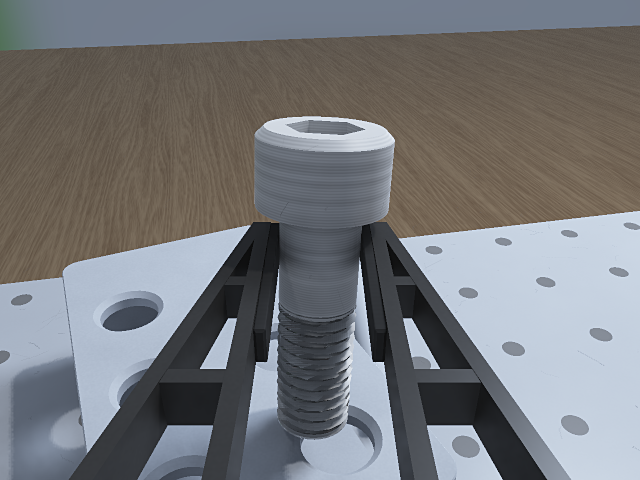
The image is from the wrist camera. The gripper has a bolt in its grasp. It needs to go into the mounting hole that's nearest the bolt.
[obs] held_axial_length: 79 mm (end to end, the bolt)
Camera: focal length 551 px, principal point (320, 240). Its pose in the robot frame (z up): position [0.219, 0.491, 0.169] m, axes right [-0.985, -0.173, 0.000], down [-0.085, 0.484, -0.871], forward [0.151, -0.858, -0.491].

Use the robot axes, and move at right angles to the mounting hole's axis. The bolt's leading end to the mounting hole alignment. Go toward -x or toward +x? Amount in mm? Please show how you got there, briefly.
Move to the right ≈ 6.9 mm, along [-0.99, -0.16, 0.00]
Move further from the camera ≈ -3.6 mm, along [0.16, -0.99, 0.00]
x: 6.9 × -0.99 + -3.6 × 0.16 = -7.4 mm
So: 7.4 mm -x
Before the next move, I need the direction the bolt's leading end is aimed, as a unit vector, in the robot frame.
[0.02, 0.13, -0.99]
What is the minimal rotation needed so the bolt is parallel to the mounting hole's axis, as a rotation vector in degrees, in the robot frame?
[-8, 1, 0]
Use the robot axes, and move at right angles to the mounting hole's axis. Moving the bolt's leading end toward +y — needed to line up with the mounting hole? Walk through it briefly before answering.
Move to the right ≈ 6.9 mm, along [-0.99, -0.16, 0.00]
Move further from the camera ≈ -3.6 mm, along [0.16, -0.99, 0.00]
y: 6.9 × -0.16 + -3.6 × -0.99 = 2.5 mm
So: Yes
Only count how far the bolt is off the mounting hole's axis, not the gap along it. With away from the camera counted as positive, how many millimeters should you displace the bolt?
-3.6 mm
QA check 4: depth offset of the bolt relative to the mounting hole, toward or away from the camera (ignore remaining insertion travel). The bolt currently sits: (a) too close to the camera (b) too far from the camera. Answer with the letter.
b
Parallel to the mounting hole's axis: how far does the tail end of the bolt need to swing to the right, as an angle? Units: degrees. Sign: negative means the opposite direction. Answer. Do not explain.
-2
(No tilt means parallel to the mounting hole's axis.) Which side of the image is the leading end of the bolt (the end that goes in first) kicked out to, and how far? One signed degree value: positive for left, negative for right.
2°
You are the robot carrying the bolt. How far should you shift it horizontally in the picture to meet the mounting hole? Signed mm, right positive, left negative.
+6.9 mm
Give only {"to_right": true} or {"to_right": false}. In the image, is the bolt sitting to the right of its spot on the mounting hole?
{"to_right": false}
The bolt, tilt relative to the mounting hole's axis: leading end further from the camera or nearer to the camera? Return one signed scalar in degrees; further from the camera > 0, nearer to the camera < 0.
-7
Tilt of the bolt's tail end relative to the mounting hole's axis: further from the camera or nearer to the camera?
Further
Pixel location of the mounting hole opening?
(337, 436)
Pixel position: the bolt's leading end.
(312, 416)
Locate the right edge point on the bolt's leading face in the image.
(345, 417)
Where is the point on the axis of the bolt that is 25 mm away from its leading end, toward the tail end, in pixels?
(315, 337)
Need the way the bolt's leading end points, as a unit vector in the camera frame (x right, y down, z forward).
[-0.04, 0.93, 0.37]
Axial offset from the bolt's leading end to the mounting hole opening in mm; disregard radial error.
3.9 mm
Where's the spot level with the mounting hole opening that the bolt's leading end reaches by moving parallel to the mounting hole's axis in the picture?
(312, 426)
